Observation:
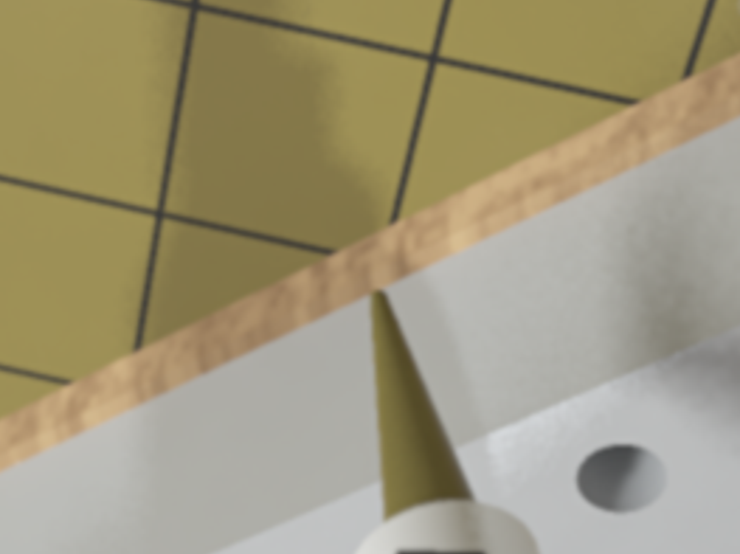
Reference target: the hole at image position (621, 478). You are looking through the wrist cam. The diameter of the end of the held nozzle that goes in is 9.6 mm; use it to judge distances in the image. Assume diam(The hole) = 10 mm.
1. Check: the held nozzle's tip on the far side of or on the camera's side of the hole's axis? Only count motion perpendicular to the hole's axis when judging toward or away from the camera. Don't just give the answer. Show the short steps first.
Tip at (378, 297), hole at (621, 478)
Gap along the axis ≈ 0.3 mm
Pushed straight in, it lands at (378, 295)
Its miss has a component of 191.0 px towards the camera
Scale that way ≈ 7.37 px/mm
Offset = 191.0 / 7.37 = 25.9 mm
Final answer: camera's side
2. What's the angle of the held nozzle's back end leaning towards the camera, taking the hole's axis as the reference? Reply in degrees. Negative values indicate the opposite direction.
-3
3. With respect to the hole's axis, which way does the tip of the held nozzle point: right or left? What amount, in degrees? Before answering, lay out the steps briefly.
Tip at (378, 297)
30 mm back along its center line: (428, 504)
If it were straight, that would be at (365, 496)
The difference has a component of 60.8 px right
At about 11.4 px/mm, that's 60.8 / 11.4 = 5.3 mm
Its back end leans asin(5.3 / 30) = 10° that way, so its tip points left
Final answer: 10 degrees left
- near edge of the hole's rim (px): (621, 444)
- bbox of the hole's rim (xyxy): [576, 444, 667, 512]
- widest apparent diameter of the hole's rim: 91 px
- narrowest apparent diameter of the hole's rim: 68 px
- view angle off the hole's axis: 42 degrees
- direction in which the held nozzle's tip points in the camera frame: [-0.10, -0.50, 0.86]
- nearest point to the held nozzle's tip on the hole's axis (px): (621, 480)
